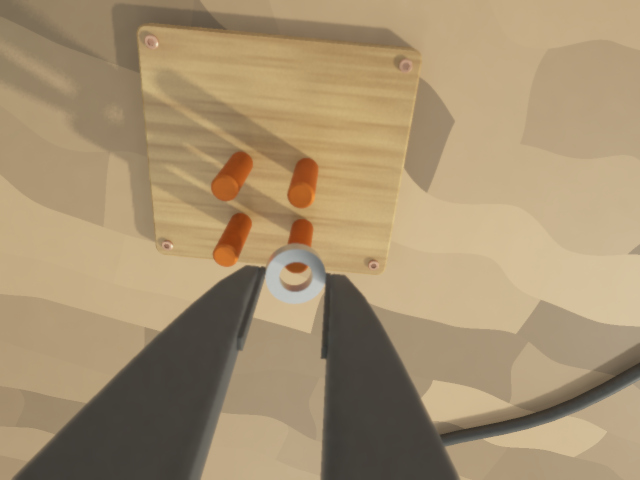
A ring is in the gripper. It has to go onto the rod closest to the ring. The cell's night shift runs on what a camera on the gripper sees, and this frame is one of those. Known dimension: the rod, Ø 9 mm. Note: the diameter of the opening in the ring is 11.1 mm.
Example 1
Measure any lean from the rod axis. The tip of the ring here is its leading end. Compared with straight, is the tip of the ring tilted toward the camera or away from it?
The tip is tilted 6° away from the camera.
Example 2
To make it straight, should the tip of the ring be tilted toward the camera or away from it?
The tip should be tilted 6° toward the camera.
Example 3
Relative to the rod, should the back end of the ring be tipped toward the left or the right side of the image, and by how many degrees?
Toward the left side, 9 degrees
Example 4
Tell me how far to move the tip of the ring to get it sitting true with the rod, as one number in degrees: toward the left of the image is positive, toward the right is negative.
-9°
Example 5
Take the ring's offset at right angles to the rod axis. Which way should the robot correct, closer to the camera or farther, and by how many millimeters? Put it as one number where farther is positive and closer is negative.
-0.8 mm
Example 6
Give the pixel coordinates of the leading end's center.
(294, 270)
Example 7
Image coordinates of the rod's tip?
(296, 263)
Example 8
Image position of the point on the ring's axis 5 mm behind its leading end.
(296, 276)
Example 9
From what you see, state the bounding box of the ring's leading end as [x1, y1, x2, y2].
[265, 243, 323, 296]
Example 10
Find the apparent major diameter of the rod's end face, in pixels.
21
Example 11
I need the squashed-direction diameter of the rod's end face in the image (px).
18
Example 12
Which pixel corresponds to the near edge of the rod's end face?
(297, 254)
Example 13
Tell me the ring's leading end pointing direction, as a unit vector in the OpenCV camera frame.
[-0.12, -0.39, 0.91]
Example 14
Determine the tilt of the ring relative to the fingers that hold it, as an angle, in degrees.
10
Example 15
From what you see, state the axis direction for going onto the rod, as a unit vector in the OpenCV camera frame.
[0.05, -0.46, 0.88]
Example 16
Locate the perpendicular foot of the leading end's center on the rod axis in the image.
(295, 268)
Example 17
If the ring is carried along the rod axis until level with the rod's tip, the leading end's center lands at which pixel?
(295, 265)
